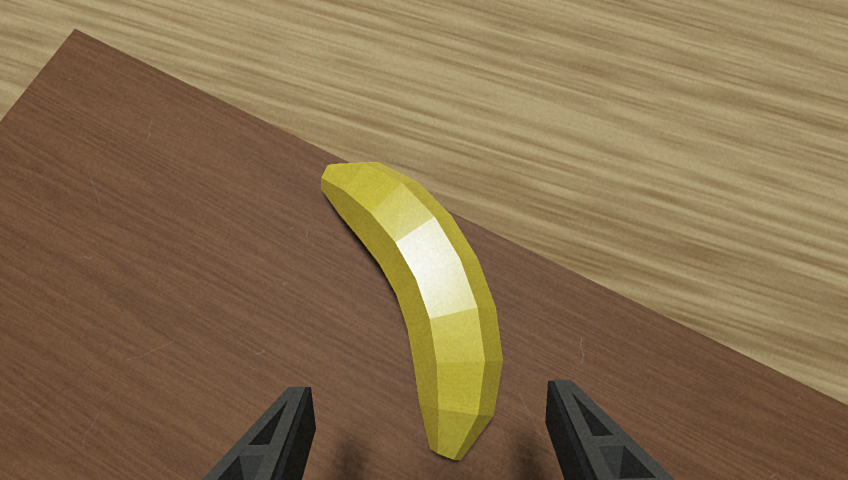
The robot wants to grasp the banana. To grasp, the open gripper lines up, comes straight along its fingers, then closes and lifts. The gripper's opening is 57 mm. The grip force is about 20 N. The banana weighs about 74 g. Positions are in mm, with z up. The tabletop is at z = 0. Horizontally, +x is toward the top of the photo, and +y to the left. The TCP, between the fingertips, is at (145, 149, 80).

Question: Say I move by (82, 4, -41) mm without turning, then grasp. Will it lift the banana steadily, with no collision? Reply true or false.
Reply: false

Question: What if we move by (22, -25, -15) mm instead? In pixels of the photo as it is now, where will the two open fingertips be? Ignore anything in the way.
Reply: (415, 323) and (616, 317)
